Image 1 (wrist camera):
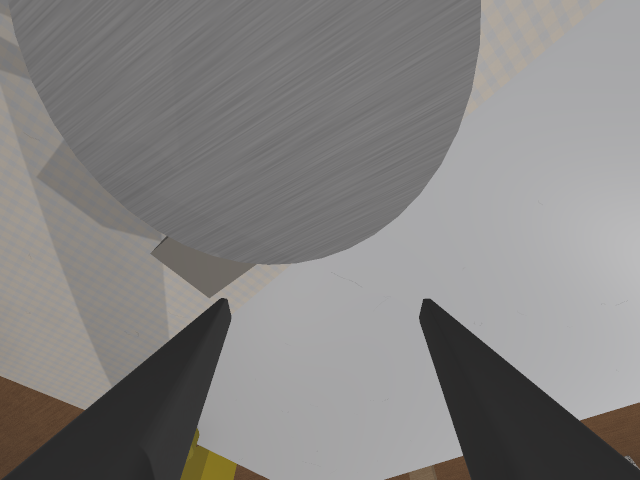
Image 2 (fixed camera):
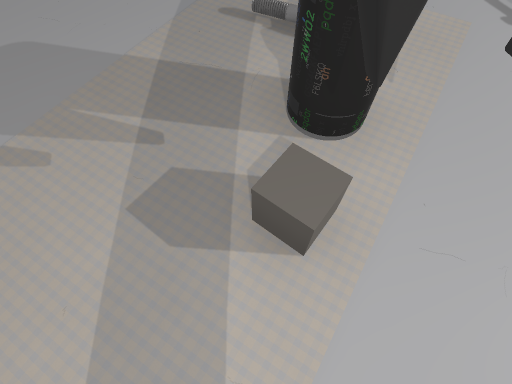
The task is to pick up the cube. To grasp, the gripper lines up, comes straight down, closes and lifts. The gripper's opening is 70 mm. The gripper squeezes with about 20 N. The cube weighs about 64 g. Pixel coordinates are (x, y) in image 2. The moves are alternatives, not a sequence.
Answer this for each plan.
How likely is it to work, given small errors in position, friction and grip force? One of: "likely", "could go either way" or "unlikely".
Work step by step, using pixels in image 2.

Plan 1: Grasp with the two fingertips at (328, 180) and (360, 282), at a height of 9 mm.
Way in: clear.
The fingers overlap it by 32 mm from their tips.
They only catch its edge, so the first finger pushes it aside.
Answer: unlikely

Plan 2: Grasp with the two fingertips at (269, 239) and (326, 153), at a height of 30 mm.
Way in: clear.
The fingers overlap it by 11 mm from their tips.
Width at the pads: 41 mm
Once gripped, the pads press on it about 5° from head-on.
Weight: about 64 g
Center of mass: (298, 200), 0 mm horizontally from the middle of where it's gripped
The pads can hold that.
Answer: likely

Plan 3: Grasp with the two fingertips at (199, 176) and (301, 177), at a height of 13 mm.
Way in: a finger hits the cube at (307, 151).
Answer: unlikely

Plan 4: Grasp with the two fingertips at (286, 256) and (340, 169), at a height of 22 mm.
Way in: clear.
The fingers overlap it by 20 mm from their tips.
Width at the pads: 41 mm
Once gripped, the pads press on it head-on.
Weight: about 64 g
Center of mass: (298, 200), 12 mm horizontally from the middle of where it's gripped
The pads can hold that.
Answer: likely

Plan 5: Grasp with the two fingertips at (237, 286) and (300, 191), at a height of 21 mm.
Way in: a finger hits the cube at (298, 170).
Answer: unlikely

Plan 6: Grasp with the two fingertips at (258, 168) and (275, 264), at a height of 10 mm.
Way in: clear.
The fingers overlap it by 32 mm from their tips.
They meet a corner or a slope.
That's too steep for friction to hold.
Answer: unlikely

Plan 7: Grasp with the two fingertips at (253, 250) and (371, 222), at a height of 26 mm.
Way in: clear.
The fingers overlap it by 15 mm from their tips.
They meet a corner or a slope.
That's too steep for friction to hold.
Answer: unlikely
